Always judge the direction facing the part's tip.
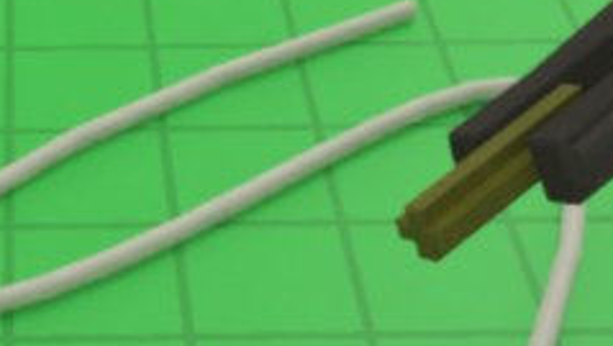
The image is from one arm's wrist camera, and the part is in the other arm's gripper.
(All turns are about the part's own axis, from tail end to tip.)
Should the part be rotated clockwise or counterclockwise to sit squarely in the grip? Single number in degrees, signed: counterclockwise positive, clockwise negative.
5.7
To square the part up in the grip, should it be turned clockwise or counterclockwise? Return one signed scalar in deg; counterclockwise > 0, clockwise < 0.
5.7
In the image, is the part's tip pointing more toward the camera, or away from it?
Toward
